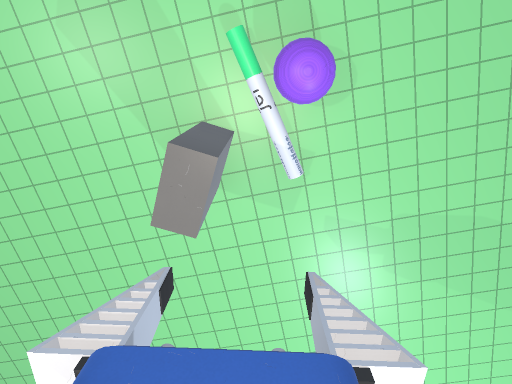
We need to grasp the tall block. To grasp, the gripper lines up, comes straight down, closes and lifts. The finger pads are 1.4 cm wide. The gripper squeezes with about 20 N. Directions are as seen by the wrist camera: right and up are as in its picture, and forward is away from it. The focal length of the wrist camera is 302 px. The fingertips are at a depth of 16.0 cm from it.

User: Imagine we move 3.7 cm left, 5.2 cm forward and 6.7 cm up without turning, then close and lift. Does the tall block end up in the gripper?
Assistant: Yes

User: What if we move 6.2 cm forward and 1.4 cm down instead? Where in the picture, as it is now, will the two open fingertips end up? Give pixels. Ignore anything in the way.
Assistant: (196, 272) and (291, 275)

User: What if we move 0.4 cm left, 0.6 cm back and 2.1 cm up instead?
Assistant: (161, 240) and (298, 245)

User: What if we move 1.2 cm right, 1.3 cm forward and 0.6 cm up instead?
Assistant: (200, 260) and (322, 264)

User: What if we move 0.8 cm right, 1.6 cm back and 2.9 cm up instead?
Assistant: (181, 227) and (327, 232)

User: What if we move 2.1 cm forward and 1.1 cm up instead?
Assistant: (182, 248) and (299, 252)

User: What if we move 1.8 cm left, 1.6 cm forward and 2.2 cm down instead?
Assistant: (149, 307) and (269, 311)

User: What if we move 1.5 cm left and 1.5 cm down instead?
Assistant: (145, 305) and (276, 310)
